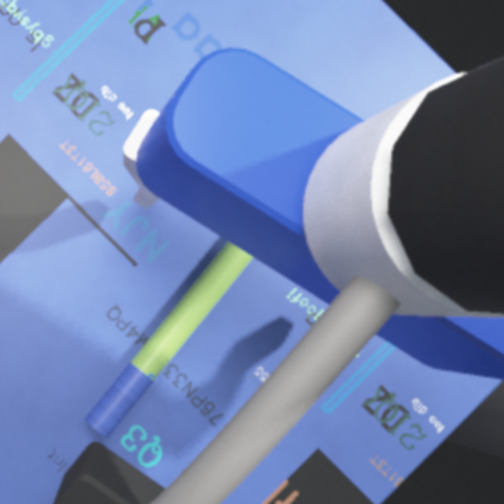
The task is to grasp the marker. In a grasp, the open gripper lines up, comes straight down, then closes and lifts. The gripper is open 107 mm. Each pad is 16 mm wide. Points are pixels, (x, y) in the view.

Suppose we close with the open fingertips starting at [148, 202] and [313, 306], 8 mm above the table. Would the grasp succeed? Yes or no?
Yes
